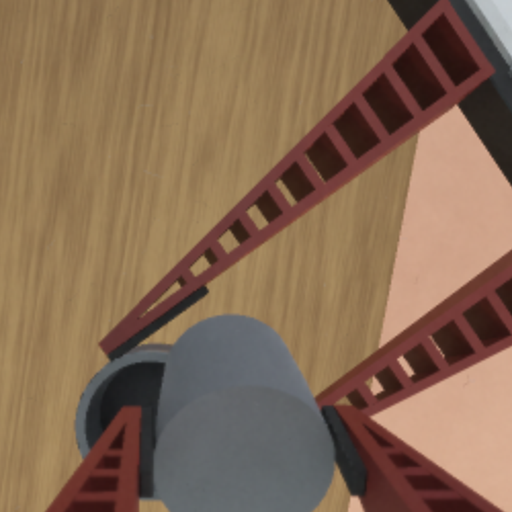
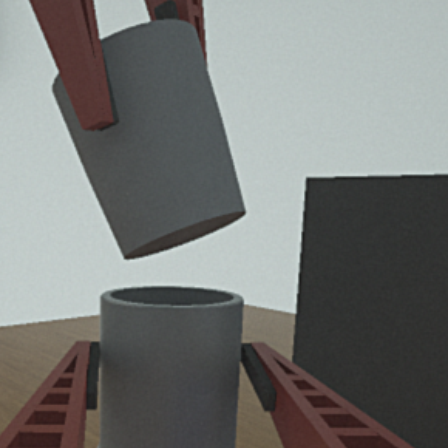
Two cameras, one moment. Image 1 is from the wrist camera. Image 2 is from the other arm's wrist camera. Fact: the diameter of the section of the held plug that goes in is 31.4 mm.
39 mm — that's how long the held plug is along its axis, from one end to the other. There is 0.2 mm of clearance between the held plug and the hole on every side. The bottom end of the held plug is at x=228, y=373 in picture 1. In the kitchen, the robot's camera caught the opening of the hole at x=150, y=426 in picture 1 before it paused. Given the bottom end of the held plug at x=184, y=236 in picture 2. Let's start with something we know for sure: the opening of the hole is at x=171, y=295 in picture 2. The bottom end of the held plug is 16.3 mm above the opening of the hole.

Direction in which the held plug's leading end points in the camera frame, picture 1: [0.01, -0.51, 0.86]
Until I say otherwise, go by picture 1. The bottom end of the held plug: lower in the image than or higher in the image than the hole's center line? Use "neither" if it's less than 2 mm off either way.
Higher
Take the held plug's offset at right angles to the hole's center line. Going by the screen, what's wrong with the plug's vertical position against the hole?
It's high
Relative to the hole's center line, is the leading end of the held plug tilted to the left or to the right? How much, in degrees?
Left, 1 degree
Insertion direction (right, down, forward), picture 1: [0.04, -0.12, 0.99]
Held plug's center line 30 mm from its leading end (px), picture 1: x=239, y=441
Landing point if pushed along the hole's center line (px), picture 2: x=181, y=310
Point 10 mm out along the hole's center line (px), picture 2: x=172, y=256
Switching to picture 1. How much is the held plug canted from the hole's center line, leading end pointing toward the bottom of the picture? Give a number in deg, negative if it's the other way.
-24
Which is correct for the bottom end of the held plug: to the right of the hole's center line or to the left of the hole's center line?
Right
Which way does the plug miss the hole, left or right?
right
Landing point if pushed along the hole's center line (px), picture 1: x=224, y=371
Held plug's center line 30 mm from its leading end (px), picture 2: x=138, y=106
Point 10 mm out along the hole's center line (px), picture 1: x=148, y=430
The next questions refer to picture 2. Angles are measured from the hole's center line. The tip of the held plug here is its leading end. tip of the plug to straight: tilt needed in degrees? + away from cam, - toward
+11°
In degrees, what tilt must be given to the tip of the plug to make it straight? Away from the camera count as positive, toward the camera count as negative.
+11°
